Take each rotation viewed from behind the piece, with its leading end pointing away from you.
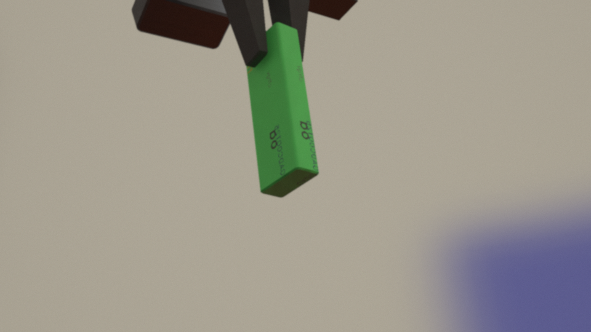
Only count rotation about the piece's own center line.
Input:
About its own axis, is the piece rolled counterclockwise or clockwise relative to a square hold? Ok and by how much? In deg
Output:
counterclockwise, 8°
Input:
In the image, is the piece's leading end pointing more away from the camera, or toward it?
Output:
toward
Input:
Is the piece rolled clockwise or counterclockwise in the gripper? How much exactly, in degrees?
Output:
counterclockwise, 8°
